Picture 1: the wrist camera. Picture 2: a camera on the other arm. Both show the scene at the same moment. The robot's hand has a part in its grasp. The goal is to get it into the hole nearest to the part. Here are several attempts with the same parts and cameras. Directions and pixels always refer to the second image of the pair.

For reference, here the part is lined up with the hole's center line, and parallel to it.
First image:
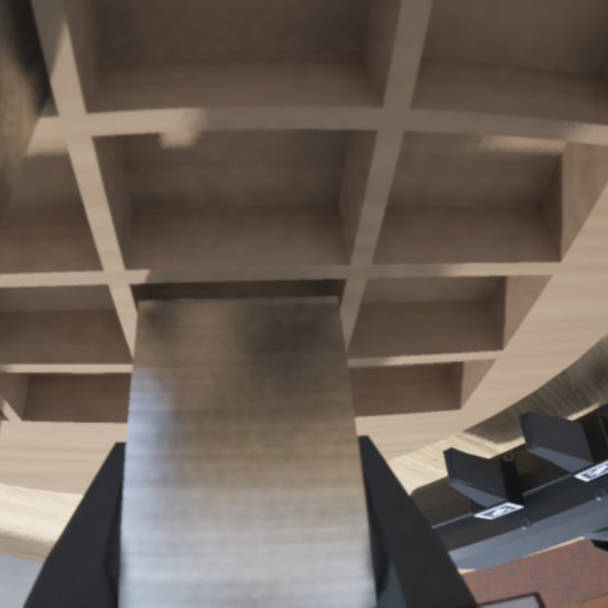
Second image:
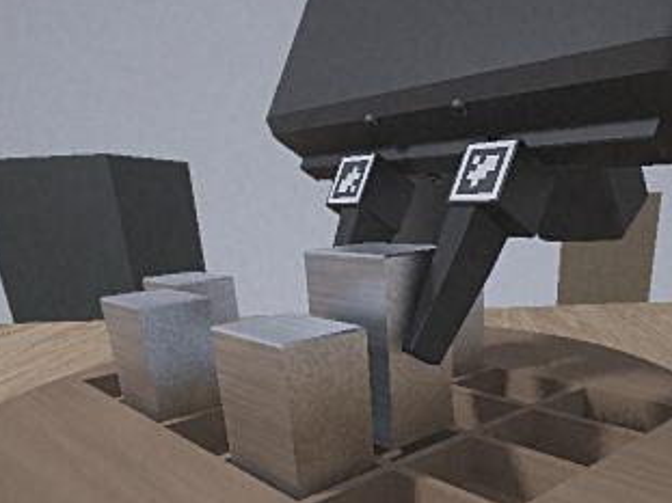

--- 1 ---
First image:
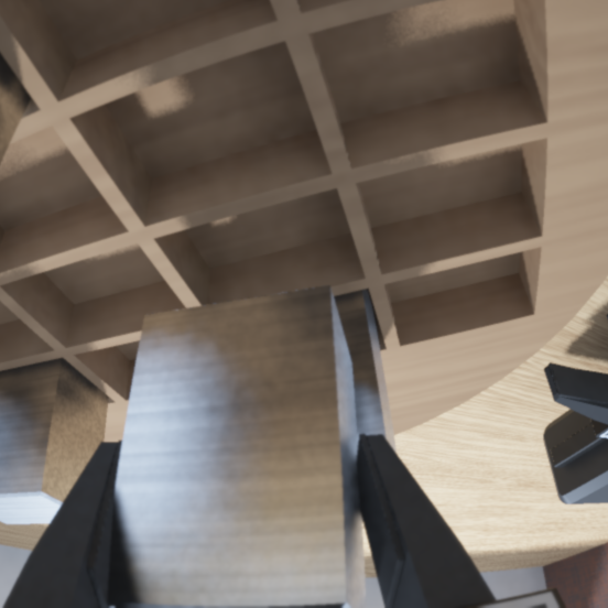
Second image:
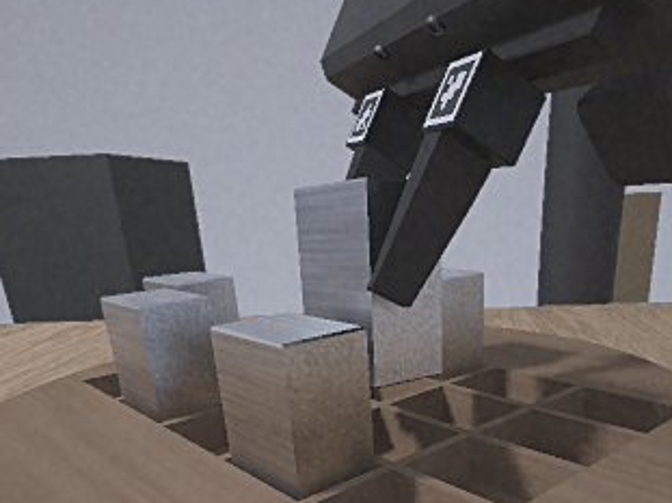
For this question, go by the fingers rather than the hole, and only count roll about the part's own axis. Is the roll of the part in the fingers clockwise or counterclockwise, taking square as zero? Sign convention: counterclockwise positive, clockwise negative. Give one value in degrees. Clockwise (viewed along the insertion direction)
17

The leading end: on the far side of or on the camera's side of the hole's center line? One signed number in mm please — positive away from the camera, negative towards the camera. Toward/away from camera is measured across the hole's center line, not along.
2

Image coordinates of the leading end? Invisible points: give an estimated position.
(373, 373)

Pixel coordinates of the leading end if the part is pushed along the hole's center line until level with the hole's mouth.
(376, 429)
